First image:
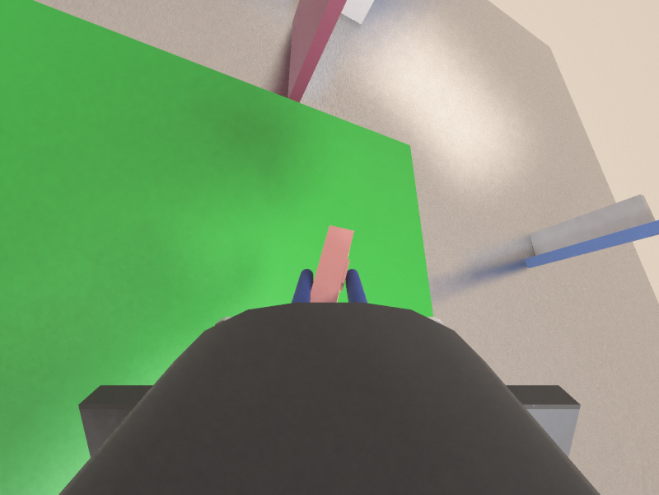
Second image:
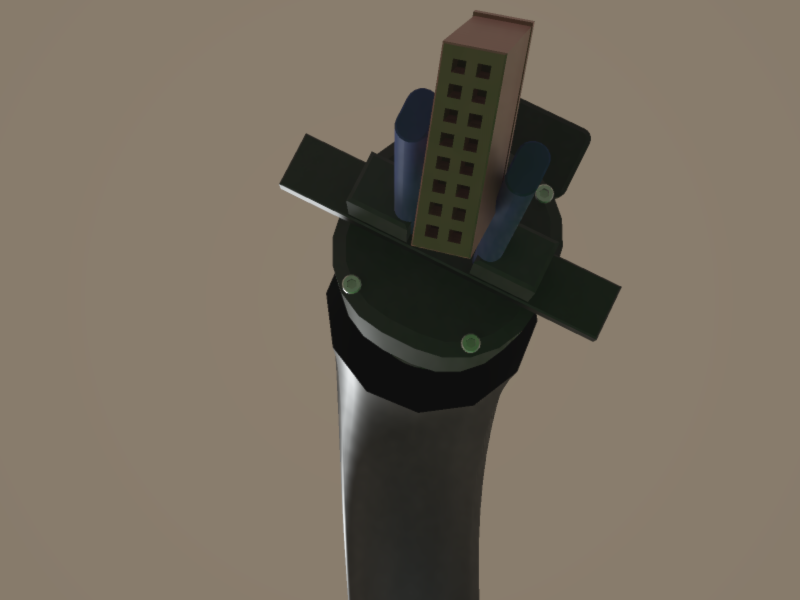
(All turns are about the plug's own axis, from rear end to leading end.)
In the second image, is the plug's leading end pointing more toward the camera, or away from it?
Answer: toward
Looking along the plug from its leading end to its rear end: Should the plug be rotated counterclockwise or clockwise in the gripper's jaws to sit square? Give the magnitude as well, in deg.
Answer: clockwise, 14°
